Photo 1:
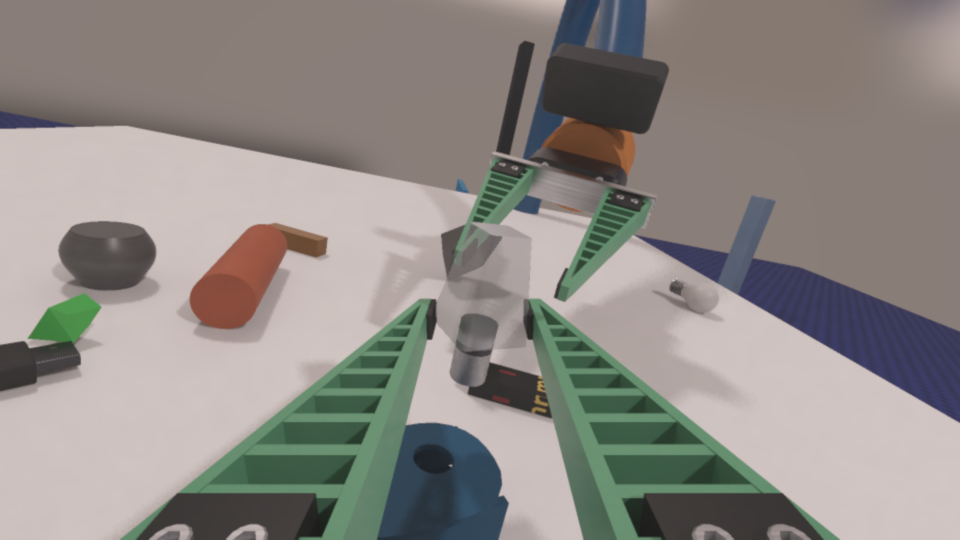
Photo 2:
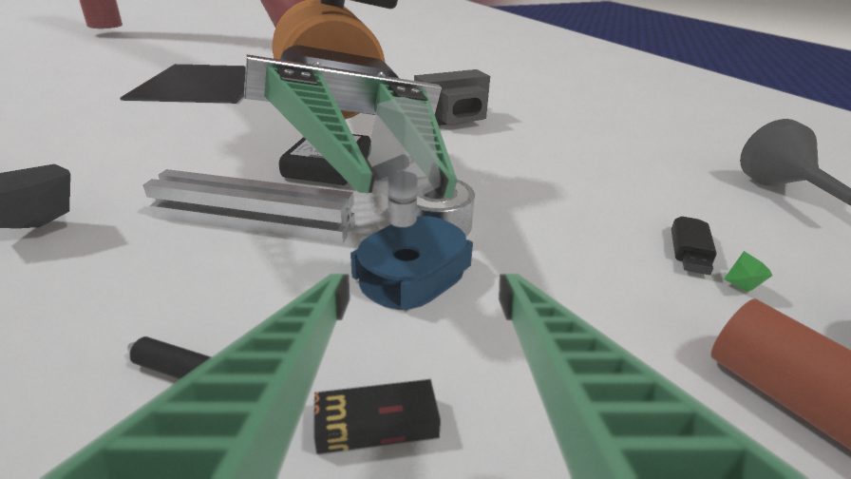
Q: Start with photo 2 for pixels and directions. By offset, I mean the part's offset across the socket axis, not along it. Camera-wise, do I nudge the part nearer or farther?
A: farther
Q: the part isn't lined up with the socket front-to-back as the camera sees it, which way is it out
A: forward, toward the camera
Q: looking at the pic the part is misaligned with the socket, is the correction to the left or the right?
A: to the right
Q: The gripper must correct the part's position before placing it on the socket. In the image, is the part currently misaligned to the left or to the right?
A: To the left
